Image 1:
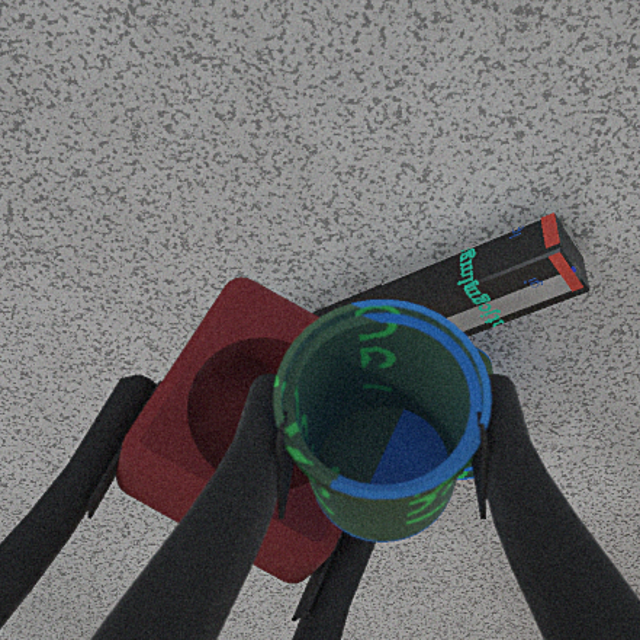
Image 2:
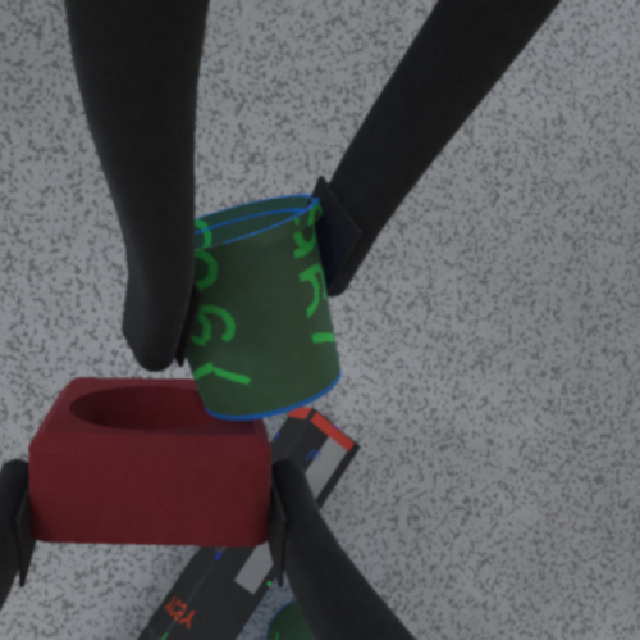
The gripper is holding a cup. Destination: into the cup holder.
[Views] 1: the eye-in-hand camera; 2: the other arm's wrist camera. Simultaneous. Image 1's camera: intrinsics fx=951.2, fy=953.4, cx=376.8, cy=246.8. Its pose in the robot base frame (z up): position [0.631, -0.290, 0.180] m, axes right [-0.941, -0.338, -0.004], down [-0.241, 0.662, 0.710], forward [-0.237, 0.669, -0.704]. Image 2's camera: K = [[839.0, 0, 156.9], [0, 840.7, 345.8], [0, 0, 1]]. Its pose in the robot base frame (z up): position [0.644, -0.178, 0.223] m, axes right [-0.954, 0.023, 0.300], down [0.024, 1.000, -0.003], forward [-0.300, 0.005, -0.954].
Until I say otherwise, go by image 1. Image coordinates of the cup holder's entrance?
x=269, y=411
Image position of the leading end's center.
x=383, y=469
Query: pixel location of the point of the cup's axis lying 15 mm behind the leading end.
x=382, y=430
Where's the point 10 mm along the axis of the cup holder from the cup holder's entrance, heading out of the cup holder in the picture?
x=282, y=385
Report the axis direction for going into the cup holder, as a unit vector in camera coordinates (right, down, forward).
[-0.30, 0.51, 0.81]
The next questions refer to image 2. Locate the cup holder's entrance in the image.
x=148, y=406
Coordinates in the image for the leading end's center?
x=271, y=387
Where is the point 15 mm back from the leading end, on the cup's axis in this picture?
x=247, y=299
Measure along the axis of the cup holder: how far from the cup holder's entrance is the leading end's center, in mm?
3.6 mm
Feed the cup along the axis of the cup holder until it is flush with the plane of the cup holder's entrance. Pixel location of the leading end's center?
x=271, y=409
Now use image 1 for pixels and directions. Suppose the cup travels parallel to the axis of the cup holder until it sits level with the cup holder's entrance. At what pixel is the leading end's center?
x=376, y=477
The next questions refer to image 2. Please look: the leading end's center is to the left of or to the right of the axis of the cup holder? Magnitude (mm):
Right, 19.7 mm
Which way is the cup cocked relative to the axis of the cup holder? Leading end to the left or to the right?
Right
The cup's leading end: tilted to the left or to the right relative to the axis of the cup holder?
Right
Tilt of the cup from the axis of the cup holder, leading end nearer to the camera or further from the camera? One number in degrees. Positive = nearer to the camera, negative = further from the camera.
-6
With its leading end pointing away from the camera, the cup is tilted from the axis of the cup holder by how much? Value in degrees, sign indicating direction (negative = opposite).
+6
